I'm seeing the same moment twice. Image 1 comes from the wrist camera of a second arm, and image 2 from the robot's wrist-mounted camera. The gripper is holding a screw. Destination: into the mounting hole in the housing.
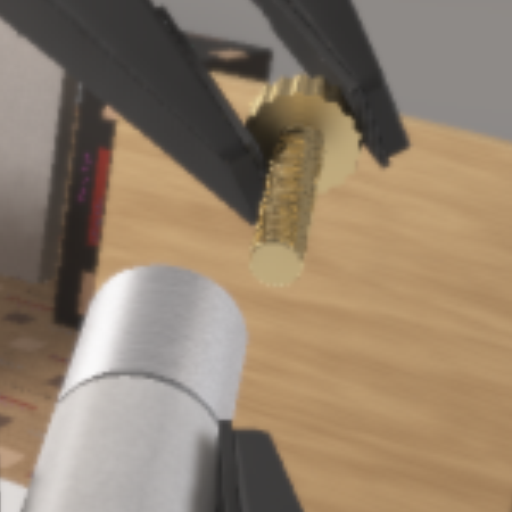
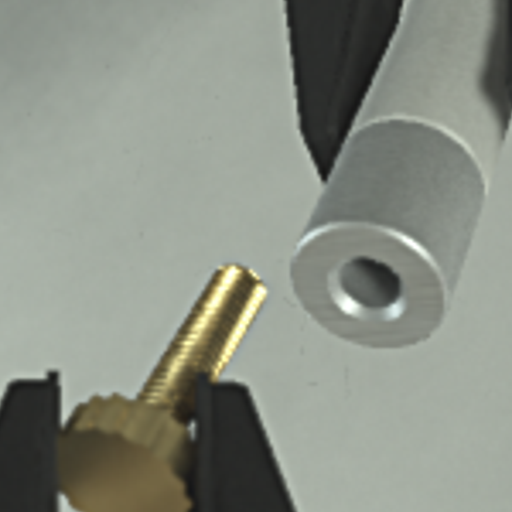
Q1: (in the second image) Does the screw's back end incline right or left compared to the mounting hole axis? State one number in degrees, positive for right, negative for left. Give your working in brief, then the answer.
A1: Leading end at (239, 285)
30 mm back along its center line: (117, 486)
If it were straight, that would be at (133, 497)
The difference has a component of 19.3 px left
At about 11.06 px/mm, that's 19.3 / 11.06 = 1.7 mm
Its back end leans asin(1.7 / 30) = 3° that way, so its leading end points right
Answer: -3

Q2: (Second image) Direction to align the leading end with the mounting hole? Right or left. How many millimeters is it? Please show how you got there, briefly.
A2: Leading end at (239, 285), mounting hole at (367, 289)
Gap along the axis ≈ 5.5 mm
Pushed straight in, it lands at (256, 252)
Its miss has a component of 116.9 px left
Scale that way ≈ 9.56 px/mm
Offset = 116.9 / 9.56 = 12.2 mm
Answer: right, 12.2 mm

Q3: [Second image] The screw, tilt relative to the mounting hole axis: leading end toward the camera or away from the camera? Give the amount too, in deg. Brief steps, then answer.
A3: If it were straight, the screw would be seen about 45° from end-on
It's seen about 45° from end-on
Its back end leans 45 - 45 = 0°
Answer: 0°

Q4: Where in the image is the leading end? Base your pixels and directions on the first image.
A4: (275, 265)

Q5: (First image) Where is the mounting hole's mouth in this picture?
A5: (166, 331)

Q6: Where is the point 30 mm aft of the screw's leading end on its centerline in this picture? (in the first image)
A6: (305, 126)

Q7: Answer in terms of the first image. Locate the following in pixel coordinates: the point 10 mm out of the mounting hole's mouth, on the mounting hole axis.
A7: (180, 280)

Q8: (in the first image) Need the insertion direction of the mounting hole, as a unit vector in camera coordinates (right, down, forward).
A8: [-0.22, 0.62, -0.75]

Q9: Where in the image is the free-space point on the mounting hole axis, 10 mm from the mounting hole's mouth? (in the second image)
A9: (341, 353)

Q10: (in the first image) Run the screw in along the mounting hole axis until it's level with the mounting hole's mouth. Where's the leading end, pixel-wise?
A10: (270, 293)

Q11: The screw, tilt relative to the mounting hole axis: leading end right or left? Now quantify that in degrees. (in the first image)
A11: left, 2°

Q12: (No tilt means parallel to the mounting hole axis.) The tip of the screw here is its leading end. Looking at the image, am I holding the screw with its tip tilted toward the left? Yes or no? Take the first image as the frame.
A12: Yes
